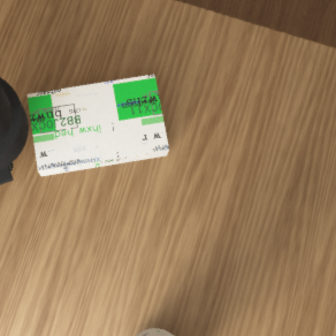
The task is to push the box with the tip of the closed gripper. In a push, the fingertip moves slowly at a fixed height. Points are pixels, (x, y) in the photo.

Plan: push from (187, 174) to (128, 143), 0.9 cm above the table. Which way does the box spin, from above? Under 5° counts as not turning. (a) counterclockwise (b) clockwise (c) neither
a
